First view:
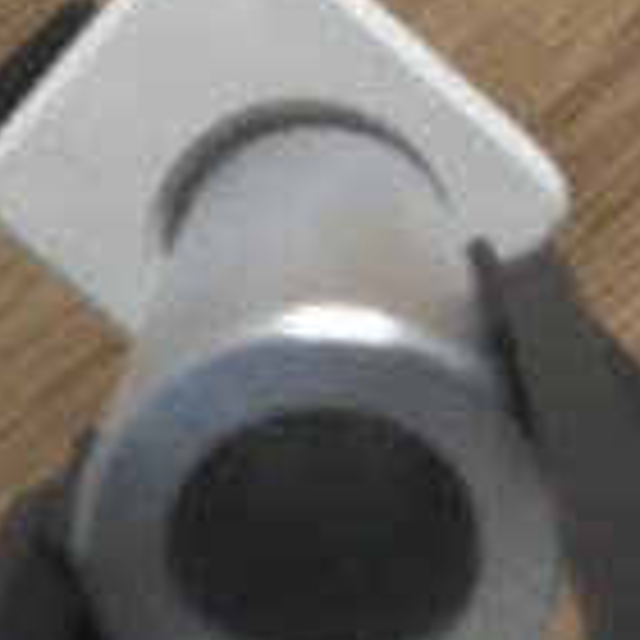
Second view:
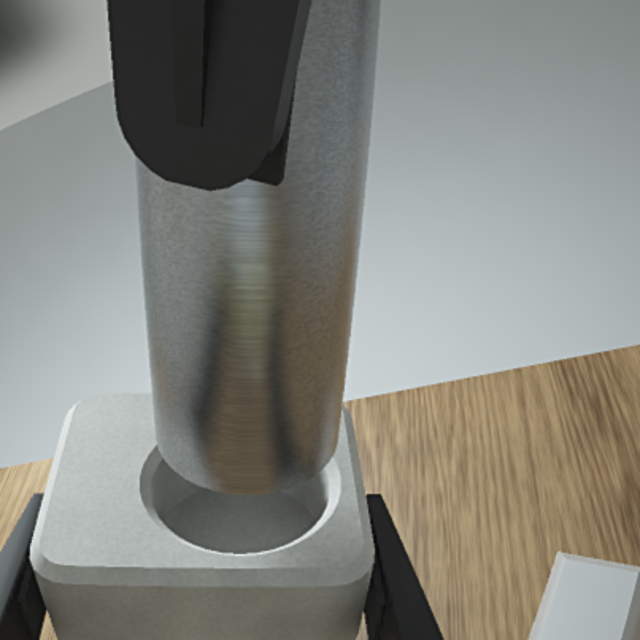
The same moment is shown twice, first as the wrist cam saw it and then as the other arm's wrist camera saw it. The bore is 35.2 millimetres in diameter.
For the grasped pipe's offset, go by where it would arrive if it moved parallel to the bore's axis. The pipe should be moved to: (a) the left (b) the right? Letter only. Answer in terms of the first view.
a

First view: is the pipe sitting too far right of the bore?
yes
